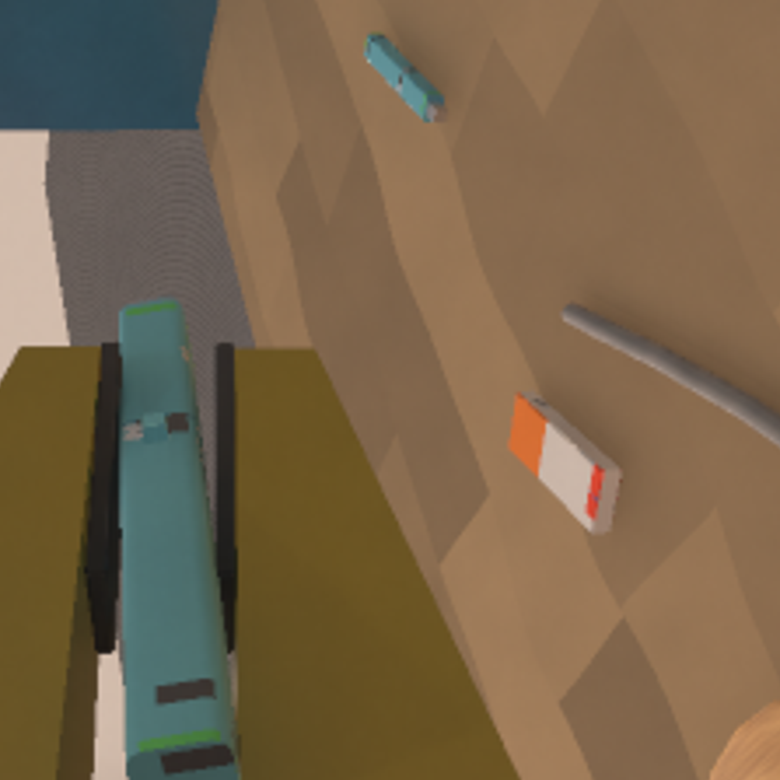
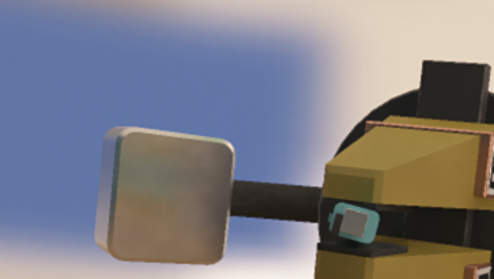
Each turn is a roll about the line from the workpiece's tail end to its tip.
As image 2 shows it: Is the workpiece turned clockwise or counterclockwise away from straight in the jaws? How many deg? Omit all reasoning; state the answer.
9 degrees clockwise
